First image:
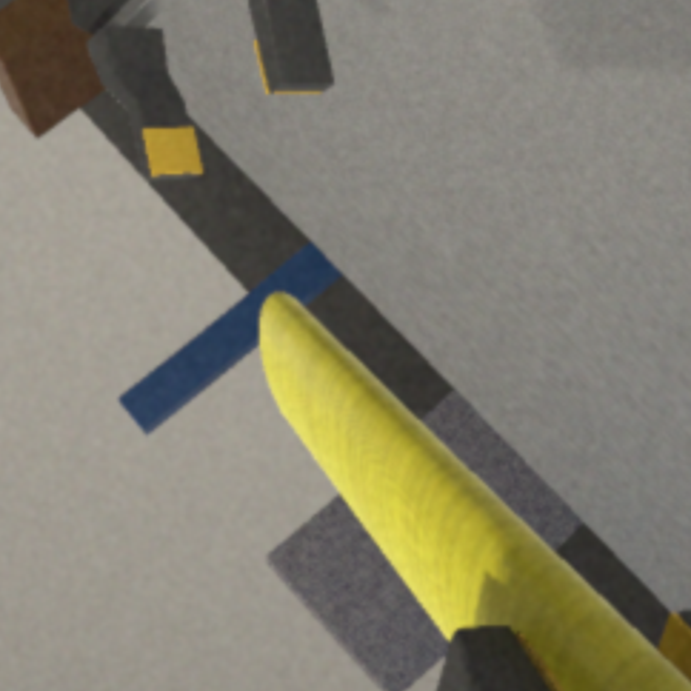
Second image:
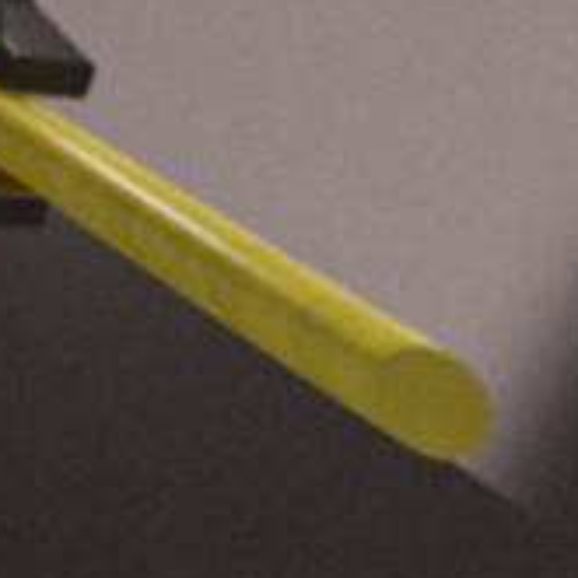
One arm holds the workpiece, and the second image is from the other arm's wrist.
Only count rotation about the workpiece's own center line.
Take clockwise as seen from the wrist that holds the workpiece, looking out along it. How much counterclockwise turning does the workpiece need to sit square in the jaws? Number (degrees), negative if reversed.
-25

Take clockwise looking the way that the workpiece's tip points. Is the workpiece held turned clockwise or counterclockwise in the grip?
counterclockwise

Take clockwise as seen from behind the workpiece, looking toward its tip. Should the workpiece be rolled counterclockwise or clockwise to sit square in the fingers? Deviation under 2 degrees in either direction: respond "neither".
clockwise

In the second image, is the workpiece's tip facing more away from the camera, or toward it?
toward

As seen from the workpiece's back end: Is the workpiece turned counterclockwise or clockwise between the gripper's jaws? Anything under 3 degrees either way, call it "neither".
counterclockwise
